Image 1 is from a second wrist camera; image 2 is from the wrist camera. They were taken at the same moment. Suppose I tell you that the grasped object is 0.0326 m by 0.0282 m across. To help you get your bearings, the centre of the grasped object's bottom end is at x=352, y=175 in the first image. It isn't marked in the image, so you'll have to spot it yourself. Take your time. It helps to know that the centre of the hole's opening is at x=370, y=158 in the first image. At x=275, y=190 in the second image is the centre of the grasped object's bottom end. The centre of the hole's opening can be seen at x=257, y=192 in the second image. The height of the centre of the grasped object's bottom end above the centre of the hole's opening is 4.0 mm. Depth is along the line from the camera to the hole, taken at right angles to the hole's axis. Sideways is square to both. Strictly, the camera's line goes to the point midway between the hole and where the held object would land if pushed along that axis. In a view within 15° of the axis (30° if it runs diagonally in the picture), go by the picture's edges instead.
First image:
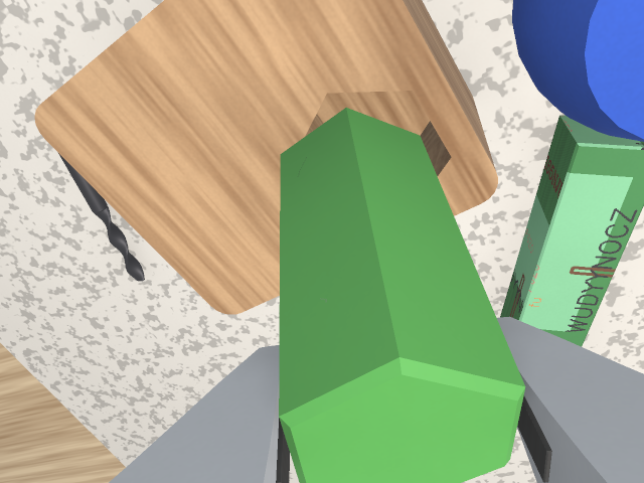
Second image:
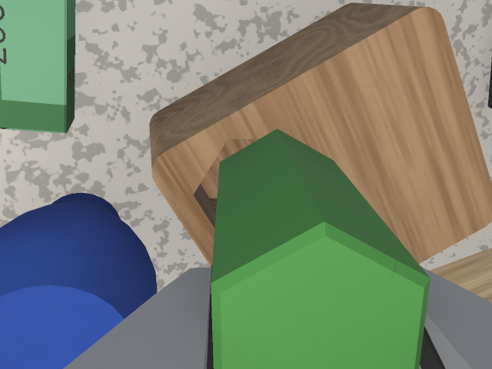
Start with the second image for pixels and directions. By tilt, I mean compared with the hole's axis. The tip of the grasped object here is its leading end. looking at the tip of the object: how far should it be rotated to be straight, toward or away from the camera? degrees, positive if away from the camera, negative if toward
-9°

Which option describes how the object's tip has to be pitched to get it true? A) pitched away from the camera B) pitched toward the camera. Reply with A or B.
B

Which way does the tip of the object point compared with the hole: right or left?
Right

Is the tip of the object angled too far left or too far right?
Too far right
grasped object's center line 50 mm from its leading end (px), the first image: x=389, y=368
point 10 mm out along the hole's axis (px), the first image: x=368, y=181
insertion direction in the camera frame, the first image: [0.12, -0.58, 0.80]
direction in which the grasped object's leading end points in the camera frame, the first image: [-0.06, -0.63, 0.77]
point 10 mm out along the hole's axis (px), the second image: x=266, y=208
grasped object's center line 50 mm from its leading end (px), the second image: x=306, y=293
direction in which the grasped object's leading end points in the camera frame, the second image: [-0.03, -0.30, 0.95]
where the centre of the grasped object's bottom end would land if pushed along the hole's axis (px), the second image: x=272, y=185
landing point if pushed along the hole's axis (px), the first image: x=353, y=167

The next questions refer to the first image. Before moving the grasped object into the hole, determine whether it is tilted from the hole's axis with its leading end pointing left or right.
left

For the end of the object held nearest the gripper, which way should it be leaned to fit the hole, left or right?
left

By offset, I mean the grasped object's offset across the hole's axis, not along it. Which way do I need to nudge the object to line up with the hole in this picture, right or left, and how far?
Right, 3.4 mm

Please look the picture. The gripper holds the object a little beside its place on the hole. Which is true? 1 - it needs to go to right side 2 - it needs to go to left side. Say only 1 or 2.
1
